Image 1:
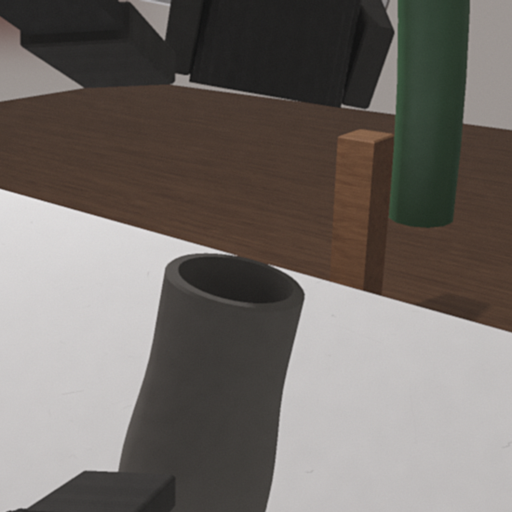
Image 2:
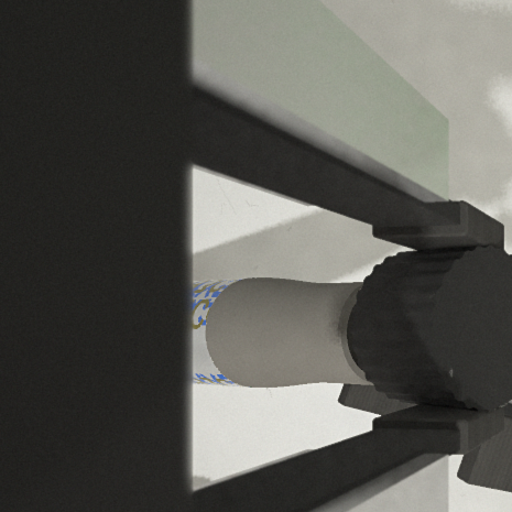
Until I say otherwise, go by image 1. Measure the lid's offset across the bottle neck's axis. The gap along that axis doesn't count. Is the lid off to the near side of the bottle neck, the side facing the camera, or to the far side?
far
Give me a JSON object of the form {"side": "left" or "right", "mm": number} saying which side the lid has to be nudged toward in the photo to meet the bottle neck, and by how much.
{"side": "right", "mm": 2.0}
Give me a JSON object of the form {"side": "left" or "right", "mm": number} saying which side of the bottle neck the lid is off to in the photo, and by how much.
{"side": "left", "mm": 2.0}
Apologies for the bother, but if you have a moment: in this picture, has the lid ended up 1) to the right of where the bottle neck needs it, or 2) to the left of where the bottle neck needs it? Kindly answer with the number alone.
2
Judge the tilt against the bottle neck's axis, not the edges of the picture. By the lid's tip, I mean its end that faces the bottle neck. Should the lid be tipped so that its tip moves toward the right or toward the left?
Its tip should move toward the left.
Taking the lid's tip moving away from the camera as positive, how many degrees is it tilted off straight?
-7°
